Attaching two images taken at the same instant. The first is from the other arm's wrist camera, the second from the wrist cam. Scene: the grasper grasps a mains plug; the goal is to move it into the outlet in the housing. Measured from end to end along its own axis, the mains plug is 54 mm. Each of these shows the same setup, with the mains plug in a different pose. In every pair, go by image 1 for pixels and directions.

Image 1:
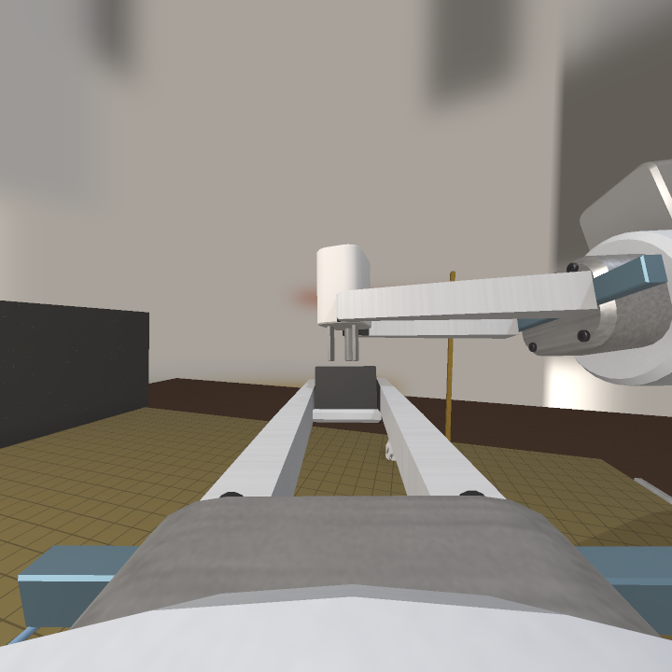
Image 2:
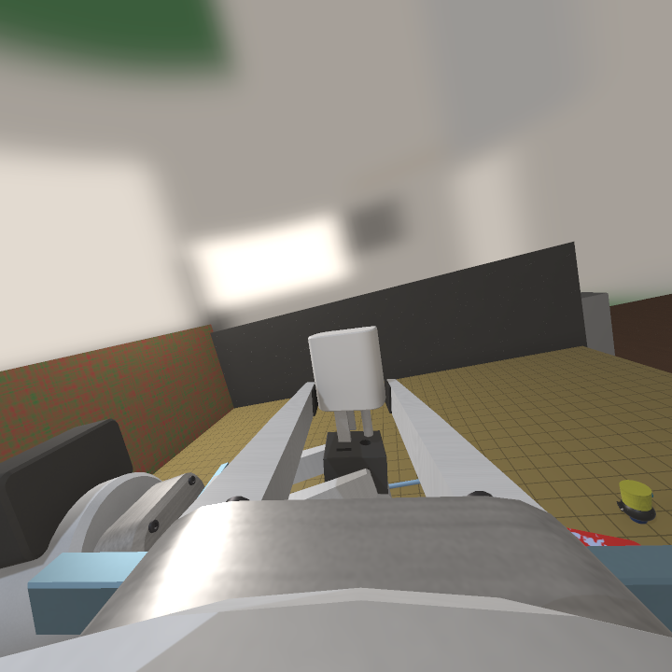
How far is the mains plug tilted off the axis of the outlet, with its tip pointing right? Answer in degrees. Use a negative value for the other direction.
0

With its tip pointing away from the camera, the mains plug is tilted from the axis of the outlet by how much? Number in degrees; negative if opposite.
5

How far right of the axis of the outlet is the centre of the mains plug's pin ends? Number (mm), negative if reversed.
-0.3

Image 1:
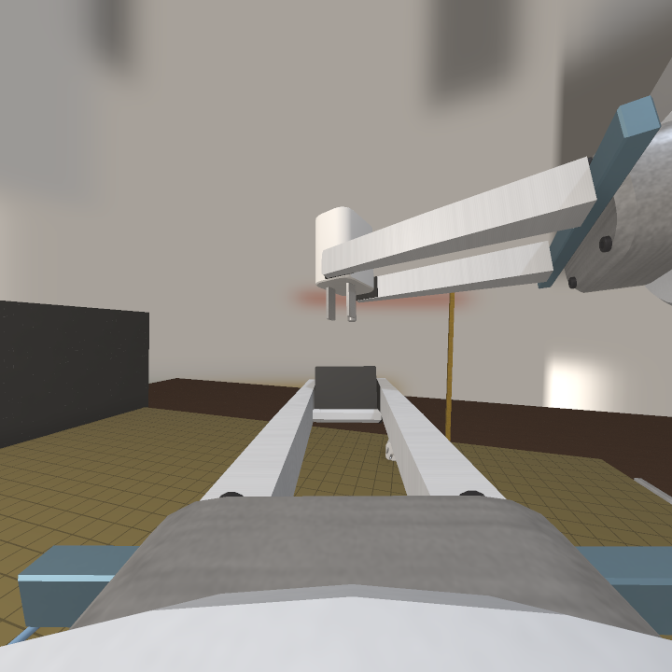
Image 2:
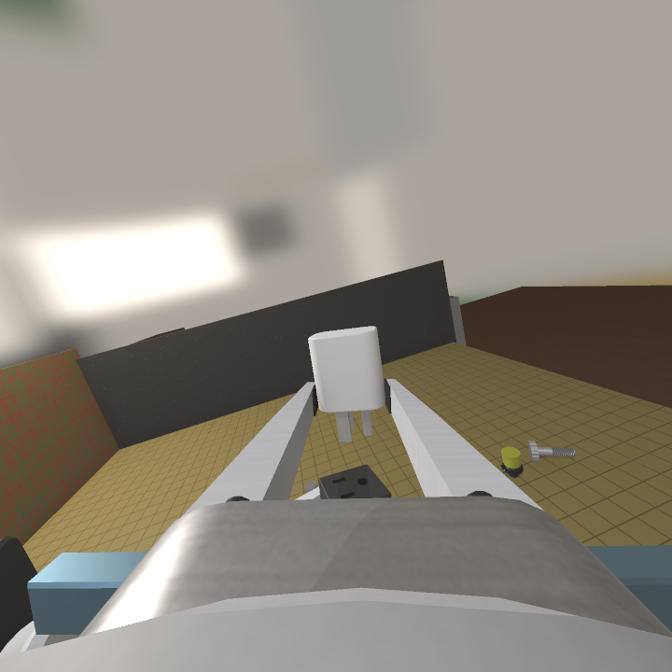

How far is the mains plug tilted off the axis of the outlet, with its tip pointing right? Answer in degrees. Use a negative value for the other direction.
0

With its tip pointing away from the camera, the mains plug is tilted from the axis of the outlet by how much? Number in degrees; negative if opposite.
4

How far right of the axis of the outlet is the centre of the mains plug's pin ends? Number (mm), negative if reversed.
-0.2
